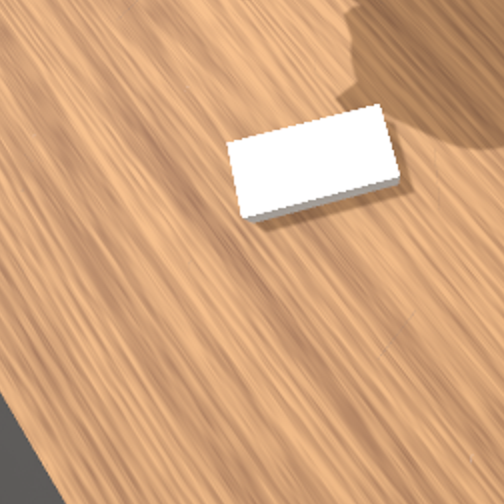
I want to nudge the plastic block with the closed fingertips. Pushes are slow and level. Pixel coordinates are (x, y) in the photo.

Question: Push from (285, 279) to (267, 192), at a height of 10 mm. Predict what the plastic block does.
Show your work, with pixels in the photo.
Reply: In the photo, it goes mostly up.
The center of mass is at (315, 164).
The push's line passes left of the center of mass.
Pushing up, left of the center of mass, turns it clockwise.
Answer: It slides, and turns clockwise by about 20° (seen from above).
